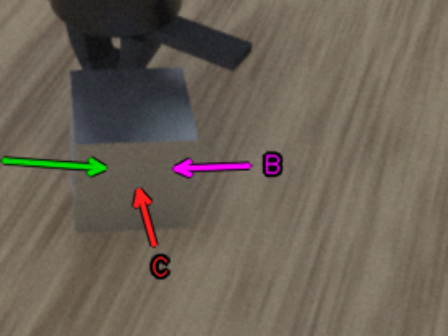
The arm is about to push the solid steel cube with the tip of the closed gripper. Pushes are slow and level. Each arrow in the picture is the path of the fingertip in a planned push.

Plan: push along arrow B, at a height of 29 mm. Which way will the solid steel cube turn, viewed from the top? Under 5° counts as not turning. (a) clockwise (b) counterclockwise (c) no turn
a
